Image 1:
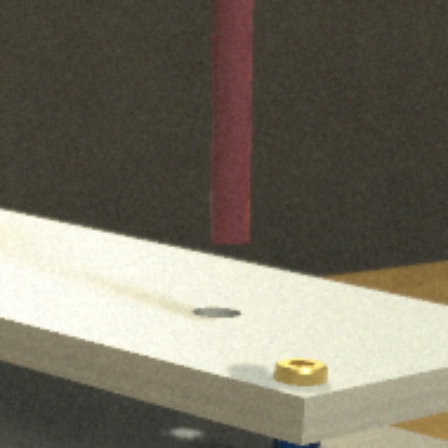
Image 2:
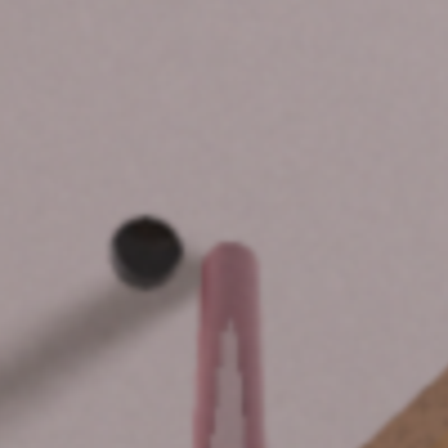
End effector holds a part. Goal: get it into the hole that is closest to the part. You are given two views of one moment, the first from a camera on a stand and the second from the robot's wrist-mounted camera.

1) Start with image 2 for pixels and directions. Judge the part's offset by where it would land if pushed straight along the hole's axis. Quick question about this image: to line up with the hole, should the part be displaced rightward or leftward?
It should be displaced leftward.
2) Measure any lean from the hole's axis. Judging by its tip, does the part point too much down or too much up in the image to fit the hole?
up
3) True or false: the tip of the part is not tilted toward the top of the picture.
False
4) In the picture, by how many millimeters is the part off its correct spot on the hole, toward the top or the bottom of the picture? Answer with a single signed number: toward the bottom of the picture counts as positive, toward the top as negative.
-0.7 mm
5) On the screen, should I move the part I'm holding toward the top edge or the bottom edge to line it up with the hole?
bottom
